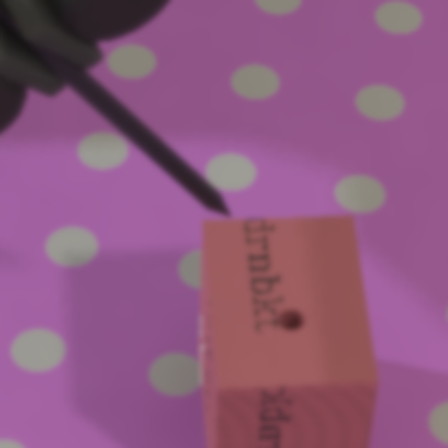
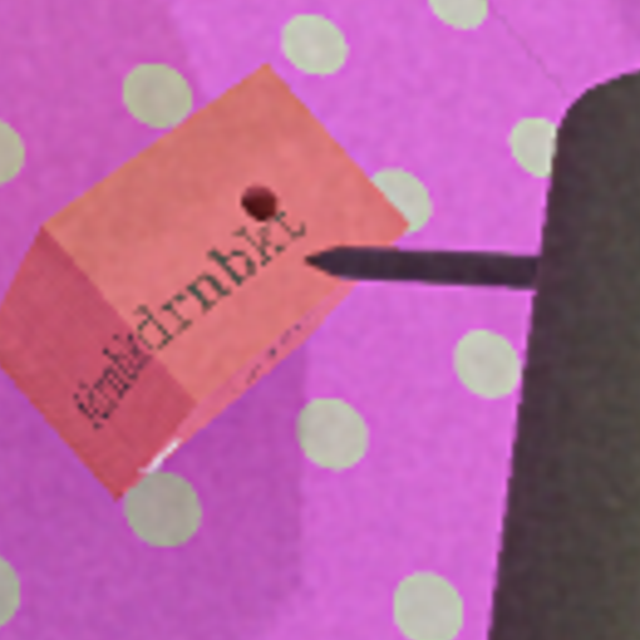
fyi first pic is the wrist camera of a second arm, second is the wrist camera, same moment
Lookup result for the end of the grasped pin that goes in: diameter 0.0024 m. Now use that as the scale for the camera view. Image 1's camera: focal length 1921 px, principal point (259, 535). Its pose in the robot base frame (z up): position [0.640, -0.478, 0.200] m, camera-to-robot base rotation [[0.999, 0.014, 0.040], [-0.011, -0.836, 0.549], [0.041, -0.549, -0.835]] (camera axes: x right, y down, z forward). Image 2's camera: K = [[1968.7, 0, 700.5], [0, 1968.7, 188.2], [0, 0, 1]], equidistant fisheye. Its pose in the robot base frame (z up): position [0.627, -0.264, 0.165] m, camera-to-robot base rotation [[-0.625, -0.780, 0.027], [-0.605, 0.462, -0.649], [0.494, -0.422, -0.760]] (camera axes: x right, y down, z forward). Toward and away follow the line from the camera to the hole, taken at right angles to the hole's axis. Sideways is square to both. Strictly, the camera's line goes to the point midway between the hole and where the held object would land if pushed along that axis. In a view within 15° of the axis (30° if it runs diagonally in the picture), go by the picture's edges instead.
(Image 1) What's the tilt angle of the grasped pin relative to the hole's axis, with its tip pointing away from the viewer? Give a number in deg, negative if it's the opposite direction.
12
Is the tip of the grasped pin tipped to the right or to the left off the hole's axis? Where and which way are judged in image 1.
right
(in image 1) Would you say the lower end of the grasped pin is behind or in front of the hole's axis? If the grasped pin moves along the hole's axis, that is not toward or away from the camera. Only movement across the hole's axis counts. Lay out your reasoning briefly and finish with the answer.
Image 1: tip at (230, 215), hole at (290, 319)
Image 2: tip at (303, 260), hole at (260, 203)
Let g be the gap along the axis, d the offset away from image 1's camera, and s the offset to the right in image 1
s ≈ -7.4 mm
In image 1 it looks 10.6 mm out along the axis: 0.64 g + 0.77 d + 0.02 s = 10.6
In image 2 it looks -1.4 mm out along the axis: 0.52 g - 0.8 d + 0.31 s = -1.4
Solving: g = 10.2 mm, d = 5.5 mm
=> behind
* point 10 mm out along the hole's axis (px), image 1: (296, 260)
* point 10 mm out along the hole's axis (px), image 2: (302, 146)
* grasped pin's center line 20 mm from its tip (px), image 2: (523, 271)
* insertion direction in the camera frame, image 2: [-0.49, 0.42, 0.76]
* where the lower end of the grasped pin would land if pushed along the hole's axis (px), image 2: (259, 313)
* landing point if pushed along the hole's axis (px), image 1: (227, 278)
